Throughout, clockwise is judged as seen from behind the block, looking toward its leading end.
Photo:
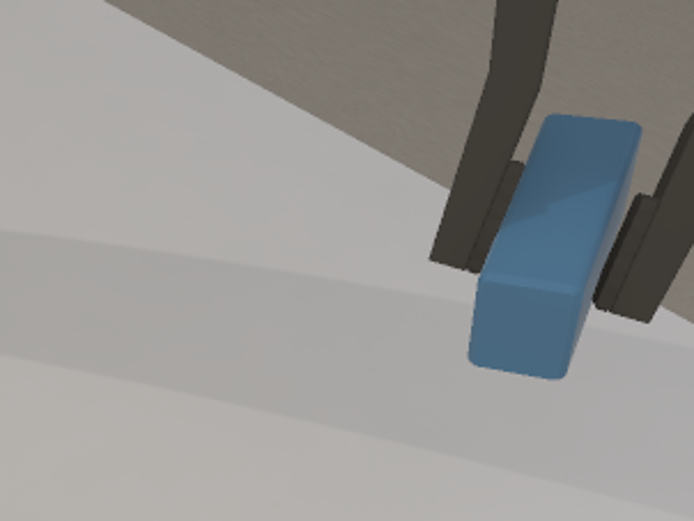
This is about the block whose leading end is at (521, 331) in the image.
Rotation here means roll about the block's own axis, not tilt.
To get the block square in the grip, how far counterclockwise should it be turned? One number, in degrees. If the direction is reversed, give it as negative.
10

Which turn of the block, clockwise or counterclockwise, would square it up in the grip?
Counterclockwise

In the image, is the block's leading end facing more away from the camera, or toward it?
Toward
